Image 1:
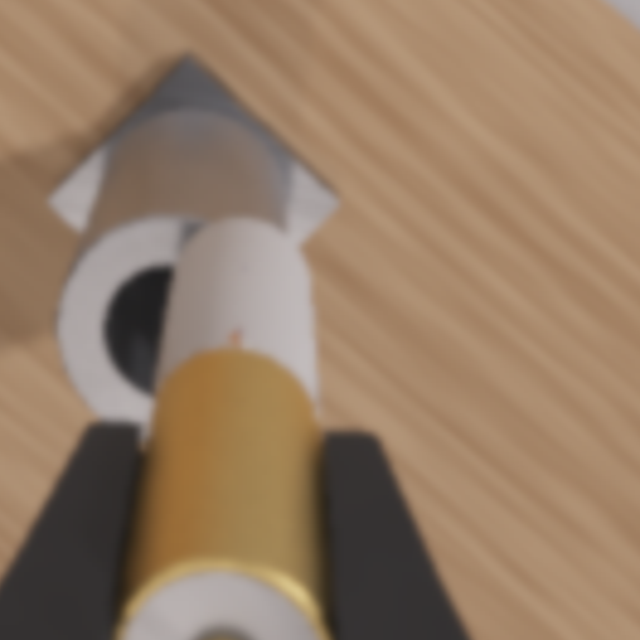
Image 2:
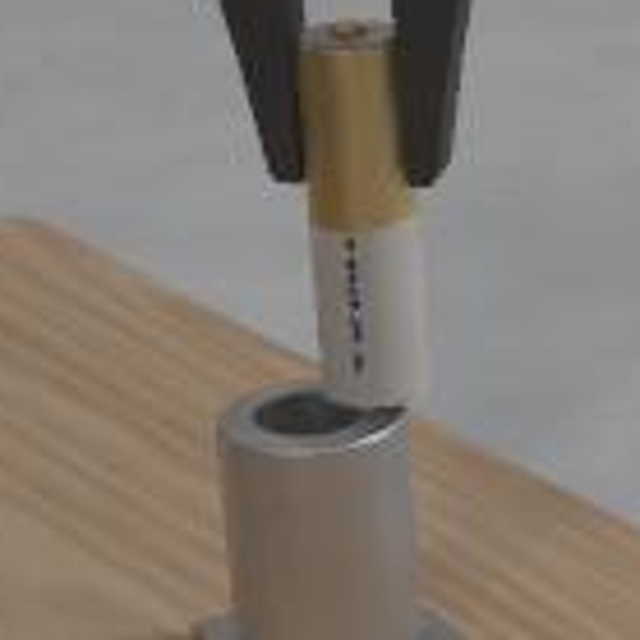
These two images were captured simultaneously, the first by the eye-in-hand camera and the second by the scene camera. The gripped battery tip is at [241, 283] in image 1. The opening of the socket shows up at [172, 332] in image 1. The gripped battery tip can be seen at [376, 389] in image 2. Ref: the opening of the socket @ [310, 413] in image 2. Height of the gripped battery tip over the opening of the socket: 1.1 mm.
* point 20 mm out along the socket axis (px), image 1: [154, 453]
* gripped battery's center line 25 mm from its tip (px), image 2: [363, 214]
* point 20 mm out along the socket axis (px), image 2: [298, 273]
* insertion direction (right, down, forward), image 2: [0.04, 0.94, 0.35]
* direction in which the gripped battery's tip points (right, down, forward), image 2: [0.04, 0.94, 0.34]
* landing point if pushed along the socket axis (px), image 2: [377, 397]
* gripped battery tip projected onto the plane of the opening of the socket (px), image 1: [241, 278]
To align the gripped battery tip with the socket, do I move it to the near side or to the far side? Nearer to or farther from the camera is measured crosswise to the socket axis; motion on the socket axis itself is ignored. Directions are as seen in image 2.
near side
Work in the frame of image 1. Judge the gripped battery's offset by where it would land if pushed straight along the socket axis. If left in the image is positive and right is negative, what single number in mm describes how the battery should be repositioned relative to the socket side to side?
+7 mm
